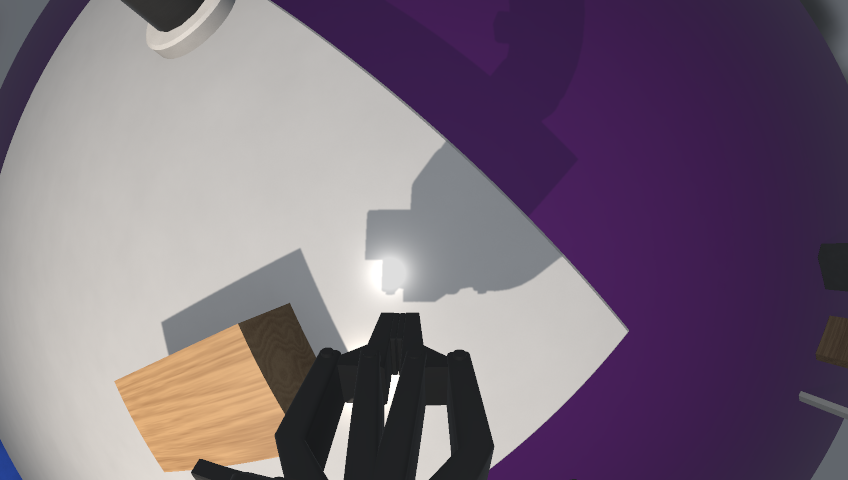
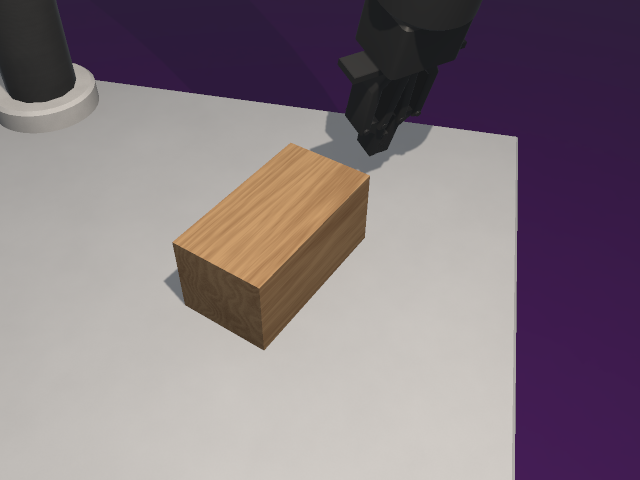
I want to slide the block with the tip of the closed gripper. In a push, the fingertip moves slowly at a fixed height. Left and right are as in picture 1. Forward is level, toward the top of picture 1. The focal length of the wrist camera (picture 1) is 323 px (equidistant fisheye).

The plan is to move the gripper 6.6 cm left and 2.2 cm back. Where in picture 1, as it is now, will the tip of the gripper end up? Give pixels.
(271, 364)

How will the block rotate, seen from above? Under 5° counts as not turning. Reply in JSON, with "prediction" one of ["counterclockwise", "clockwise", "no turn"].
{"prediction": "no turn"}

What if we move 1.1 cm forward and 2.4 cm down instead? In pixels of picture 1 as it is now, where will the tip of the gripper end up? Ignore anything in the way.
(403, 297)

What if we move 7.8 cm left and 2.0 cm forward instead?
(245, 281)

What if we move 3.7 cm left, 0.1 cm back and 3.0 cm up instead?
(299, 346)

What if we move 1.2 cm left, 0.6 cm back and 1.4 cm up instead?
(369, 350)

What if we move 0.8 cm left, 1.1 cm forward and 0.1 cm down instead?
(383, 305)
